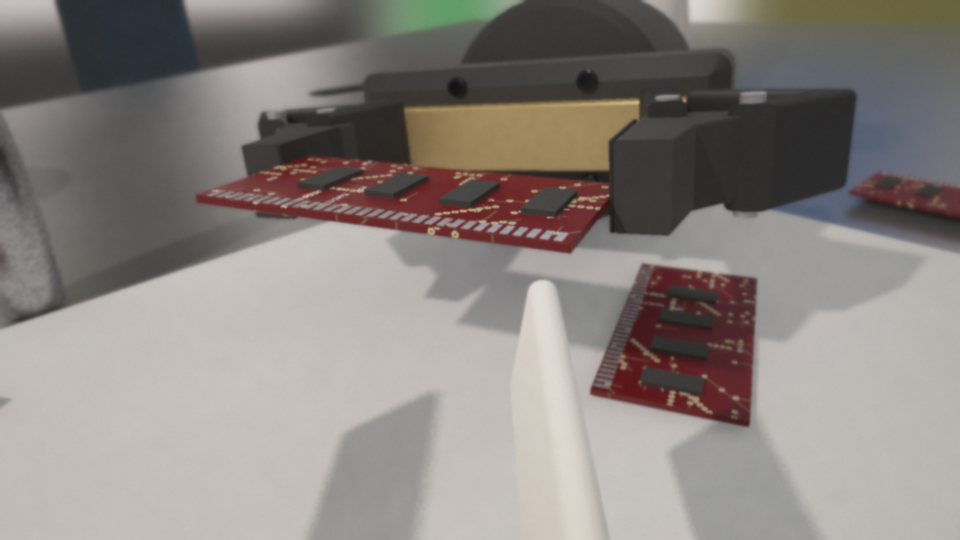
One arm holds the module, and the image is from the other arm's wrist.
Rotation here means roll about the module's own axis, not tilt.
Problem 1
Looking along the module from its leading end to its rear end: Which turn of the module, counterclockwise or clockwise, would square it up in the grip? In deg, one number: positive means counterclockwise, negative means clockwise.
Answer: 5

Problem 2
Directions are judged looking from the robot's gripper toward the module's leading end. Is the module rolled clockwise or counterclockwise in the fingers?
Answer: Counterclockwise

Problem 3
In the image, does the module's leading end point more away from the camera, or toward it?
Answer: Toward

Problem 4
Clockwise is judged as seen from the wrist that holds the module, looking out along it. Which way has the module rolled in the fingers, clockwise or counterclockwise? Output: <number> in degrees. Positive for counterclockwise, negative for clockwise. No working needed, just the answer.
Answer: 5
